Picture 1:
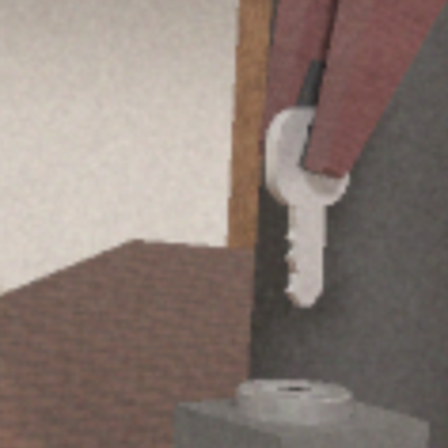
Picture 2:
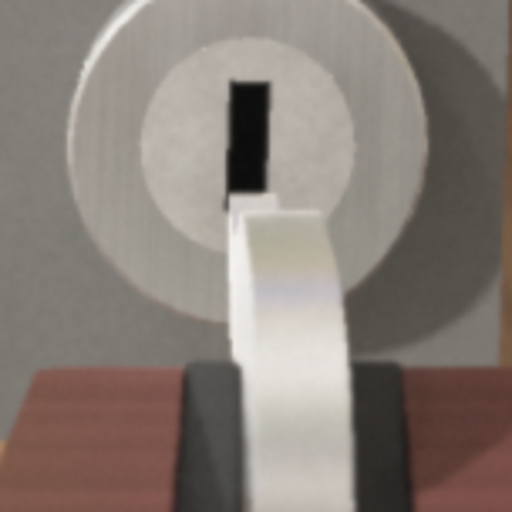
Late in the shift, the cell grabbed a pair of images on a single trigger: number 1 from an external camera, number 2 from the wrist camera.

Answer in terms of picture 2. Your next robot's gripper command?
Move the gripped key 0.8 mm toward the top of the picture. Then guide it straight in.
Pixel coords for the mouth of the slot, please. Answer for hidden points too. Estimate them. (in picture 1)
(294, 389)
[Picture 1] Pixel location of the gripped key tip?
(302, 305)
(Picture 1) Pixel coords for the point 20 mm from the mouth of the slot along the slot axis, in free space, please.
(300, 296)
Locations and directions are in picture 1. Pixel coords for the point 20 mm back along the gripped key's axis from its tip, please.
(306, 210)
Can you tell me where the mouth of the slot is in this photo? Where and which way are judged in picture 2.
(247, 146)
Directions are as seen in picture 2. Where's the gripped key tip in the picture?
(251, 243)
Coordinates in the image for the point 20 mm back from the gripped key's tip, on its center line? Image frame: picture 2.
(271, 379)
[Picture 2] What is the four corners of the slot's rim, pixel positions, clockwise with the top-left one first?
(228, 80), (271, 81), (266, 212), (224, 211)
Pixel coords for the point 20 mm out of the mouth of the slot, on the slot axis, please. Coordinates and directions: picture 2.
(252, 240)
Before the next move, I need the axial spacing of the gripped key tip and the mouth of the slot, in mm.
18.1
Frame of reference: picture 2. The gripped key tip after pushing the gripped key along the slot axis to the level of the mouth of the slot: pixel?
(247, 158)
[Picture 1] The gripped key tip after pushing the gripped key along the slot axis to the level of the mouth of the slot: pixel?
(297, 389)
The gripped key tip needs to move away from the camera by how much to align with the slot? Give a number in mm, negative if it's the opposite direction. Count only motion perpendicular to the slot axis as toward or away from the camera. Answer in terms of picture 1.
-0.5
